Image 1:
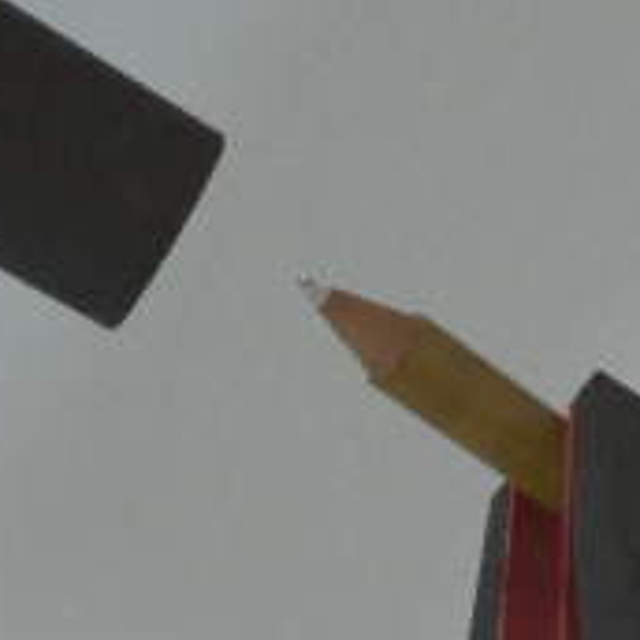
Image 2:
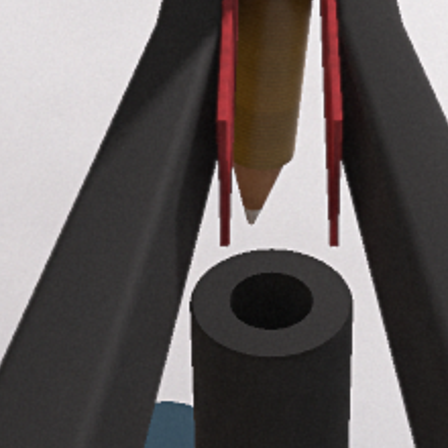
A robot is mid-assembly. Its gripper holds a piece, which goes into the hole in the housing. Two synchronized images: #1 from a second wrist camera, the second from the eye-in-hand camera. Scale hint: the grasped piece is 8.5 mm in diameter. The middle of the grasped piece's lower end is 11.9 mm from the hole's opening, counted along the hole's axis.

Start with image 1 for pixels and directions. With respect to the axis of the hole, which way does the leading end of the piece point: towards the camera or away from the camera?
Towards
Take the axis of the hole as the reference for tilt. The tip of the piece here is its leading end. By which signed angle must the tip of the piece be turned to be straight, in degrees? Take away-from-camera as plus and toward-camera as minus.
+2°
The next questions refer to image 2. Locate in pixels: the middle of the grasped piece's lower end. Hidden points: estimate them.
(251, 222)
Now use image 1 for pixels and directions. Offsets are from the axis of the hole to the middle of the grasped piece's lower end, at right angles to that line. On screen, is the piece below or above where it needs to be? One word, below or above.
above
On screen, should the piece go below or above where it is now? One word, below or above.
below
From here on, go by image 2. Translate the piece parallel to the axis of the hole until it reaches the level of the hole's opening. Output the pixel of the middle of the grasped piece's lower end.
(251, 297)
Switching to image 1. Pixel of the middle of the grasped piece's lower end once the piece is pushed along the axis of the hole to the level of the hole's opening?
(184, 211)
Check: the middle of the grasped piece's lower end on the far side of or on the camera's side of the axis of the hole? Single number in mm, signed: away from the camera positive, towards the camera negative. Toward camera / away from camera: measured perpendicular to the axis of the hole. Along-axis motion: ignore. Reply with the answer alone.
-0.6
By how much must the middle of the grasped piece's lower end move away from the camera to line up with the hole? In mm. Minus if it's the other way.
+0.6
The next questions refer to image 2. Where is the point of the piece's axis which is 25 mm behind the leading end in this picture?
(269, 49)
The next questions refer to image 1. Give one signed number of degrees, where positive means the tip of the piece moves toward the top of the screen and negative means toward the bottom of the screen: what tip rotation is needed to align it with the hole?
-5
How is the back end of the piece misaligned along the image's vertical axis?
Tilted down
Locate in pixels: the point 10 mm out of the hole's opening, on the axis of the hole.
(267, 291)
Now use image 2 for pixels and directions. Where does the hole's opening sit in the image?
(271, 300)
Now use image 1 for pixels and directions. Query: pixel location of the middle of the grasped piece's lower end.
(299, 279)
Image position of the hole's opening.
(170, 234)
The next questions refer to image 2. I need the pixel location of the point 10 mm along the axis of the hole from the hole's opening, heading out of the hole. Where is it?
(271, 237)
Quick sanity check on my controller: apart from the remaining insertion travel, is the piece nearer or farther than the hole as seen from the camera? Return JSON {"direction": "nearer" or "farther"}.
{"direction": "farther"}
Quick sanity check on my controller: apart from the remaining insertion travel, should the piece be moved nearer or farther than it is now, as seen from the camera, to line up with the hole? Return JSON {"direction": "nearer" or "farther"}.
{"direction": "nearer"}
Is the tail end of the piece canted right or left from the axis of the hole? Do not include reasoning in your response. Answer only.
Right
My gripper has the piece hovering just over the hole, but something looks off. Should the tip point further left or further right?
Further right.
